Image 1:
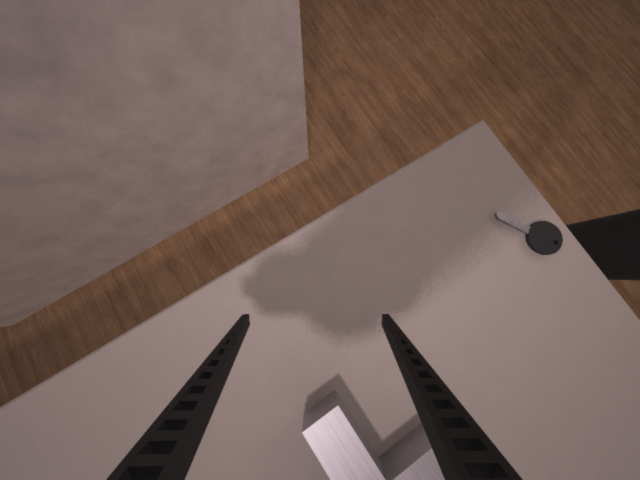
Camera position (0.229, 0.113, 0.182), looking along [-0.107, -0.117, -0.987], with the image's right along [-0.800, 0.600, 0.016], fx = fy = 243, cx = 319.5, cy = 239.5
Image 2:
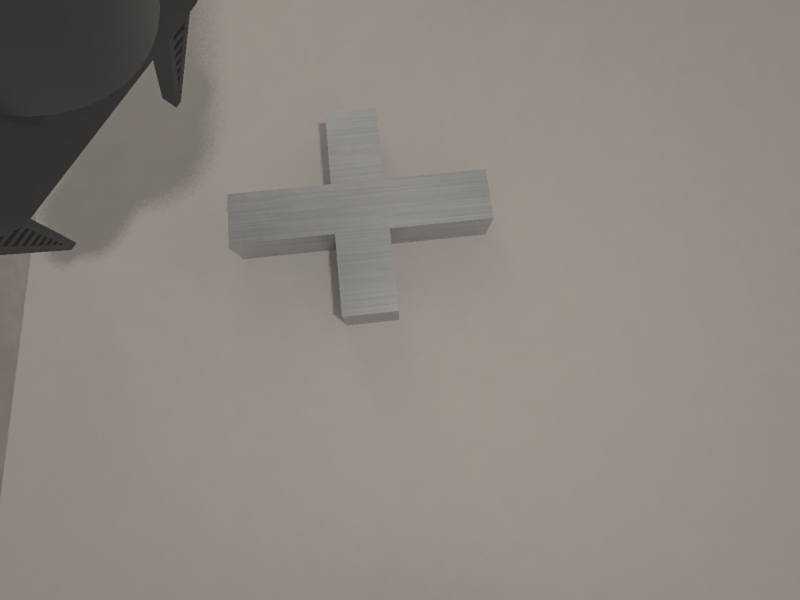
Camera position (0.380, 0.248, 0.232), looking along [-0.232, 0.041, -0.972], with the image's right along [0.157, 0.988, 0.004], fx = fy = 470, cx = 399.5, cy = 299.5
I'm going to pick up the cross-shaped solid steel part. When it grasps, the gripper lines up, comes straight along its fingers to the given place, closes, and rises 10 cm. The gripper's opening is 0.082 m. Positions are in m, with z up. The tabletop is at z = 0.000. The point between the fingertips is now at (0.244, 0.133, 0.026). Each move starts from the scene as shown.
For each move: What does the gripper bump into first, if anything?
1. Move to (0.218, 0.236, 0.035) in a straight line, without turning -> Nothing
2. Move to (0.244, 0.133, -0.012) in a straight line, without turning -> The table
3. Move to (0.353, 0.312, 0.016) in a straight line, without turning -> The cross-shaped solid steel part
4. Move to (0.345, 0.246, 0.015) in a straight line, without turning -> The cross-shaped solid steel part
